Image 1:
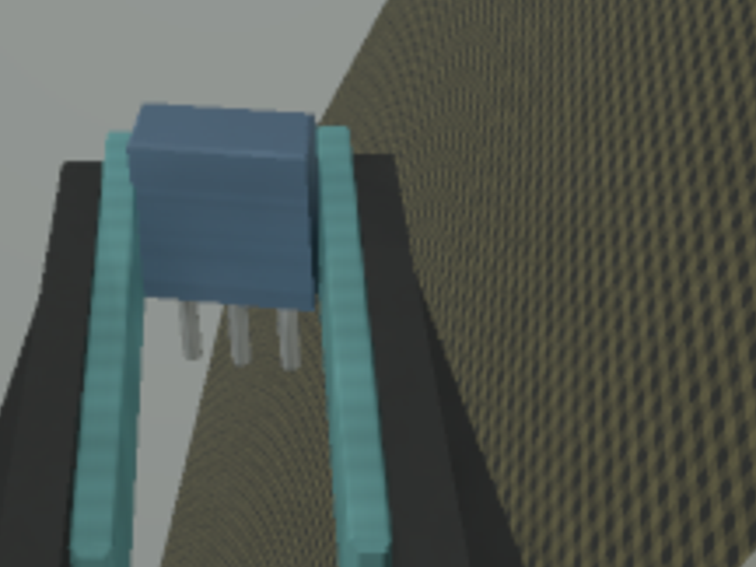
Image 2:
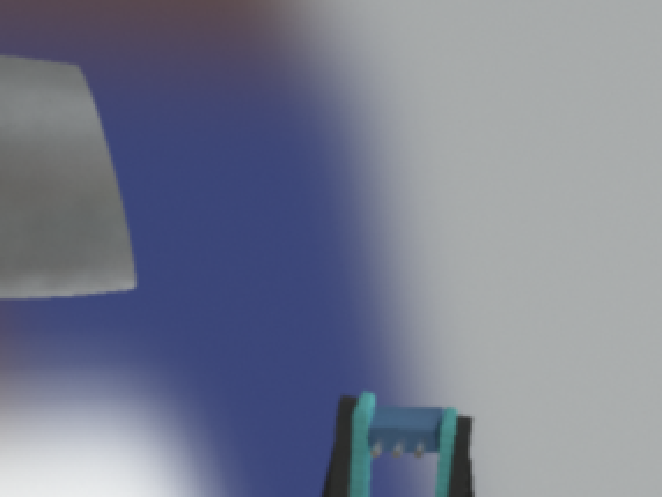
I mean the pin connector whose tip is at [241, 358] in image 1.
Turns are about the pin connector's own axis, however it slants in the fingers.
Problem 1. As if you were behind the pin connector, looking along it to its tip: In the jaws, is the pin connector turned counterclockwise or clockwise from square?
clockwise

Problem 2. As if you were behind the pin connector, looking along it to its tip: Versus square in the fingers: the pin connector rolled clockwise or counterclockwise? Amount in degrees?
clockwise, 11°

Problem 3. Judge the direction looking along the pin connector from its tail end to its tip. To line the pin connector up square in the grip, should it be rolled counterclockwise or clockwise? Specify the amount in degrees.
counterclockwise, 11°
